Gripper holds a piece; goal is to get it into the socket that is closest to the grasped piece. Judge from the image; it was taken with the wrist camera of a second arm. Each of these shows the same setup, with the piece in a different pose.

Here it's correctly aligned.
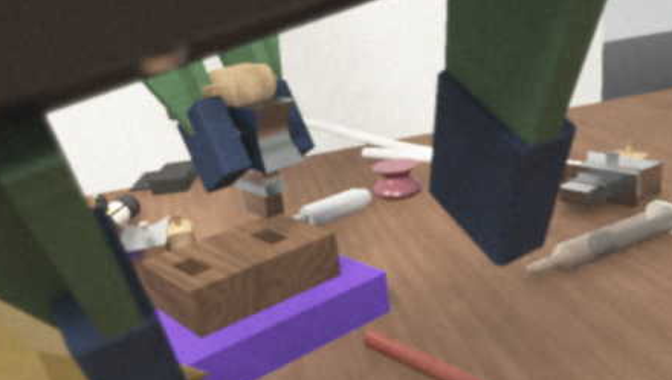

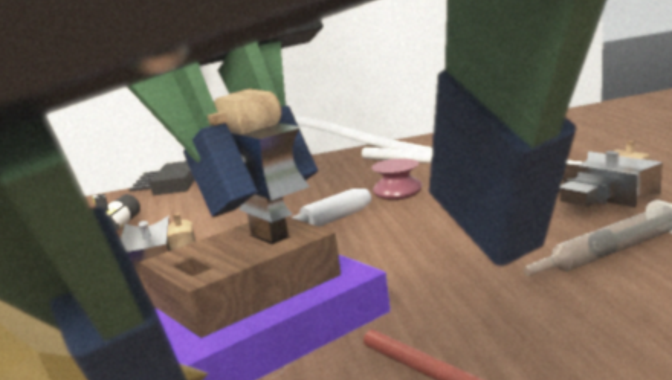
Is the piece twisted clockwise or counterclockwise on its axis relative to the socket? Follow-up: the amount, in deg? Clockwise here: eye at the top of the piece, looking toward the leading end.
0°

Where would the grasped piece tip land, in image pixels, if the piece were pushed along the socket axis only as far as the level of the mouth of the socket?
(269, 235)

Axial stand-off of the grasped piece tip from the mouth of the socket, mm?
0 mm

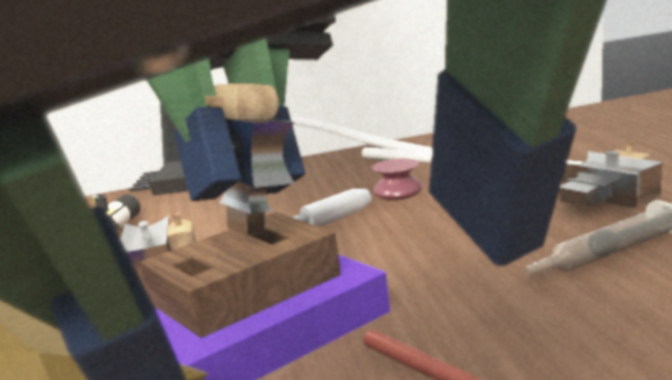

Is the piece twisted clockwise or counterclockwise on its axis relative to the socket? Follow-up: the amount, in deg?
Clockwise, 1°

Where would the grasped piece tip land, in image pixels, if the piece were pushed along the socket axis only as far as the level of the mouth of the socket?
(248, 241)

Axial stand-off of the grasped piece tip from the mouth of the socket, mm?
4 mm

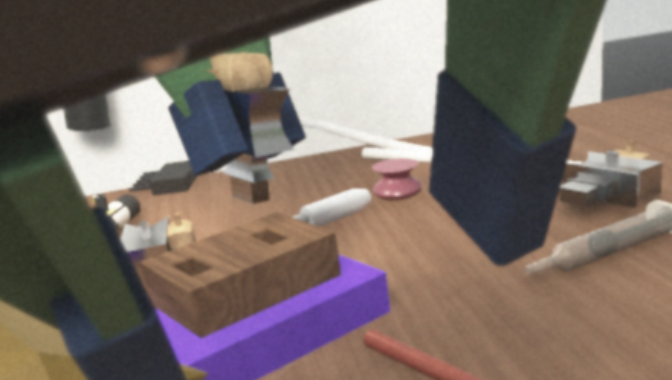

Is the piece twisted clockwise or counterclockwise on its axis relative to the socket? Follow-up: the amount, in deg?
0°

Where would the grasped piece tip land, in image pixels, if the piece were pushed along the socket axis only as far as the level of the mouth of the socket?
(257, 230)

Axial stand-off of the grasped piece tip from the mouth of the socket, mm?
12 mm

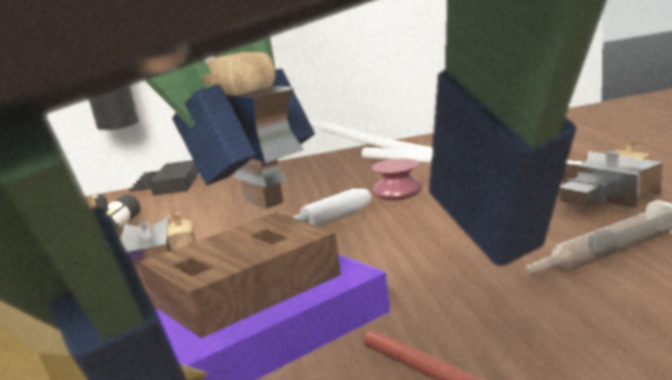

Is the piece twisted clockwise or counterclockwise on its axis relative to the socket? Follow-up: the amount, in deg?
0°

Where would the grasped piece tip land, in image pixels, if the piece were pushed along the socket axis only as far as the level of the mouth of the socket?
(270, 236)

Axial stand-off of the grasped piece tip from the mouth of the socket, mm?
12 mm

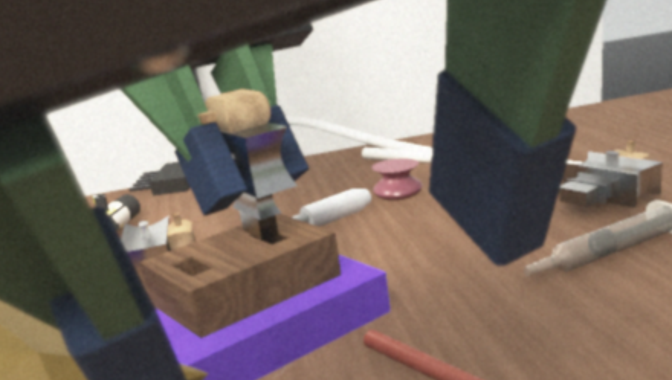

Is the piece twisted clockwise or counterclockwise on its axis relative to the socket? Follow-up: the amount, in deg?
Clockwise, 4°

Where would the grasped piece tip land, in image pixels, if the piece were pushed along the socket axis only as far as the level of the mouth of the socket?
(261, 233)

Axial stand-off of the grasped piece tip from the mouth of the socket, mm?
0 mm

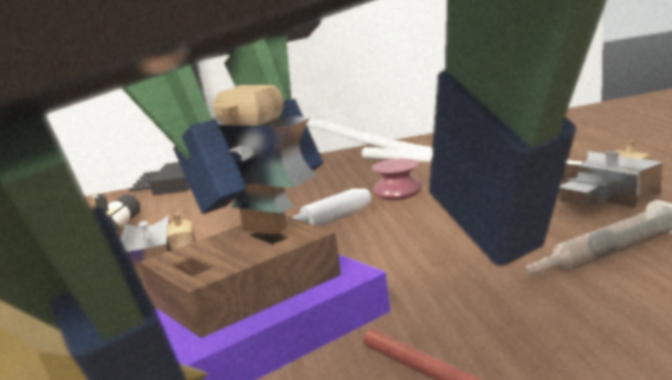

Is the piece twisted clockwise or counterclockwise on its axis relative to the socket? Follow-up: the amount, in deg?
Counterclockwise, 25°

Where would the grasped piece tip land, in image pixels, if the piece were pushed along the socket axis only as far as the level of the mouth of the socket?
(265, 234)

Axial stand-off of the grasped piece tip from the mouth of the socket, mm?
2 mm
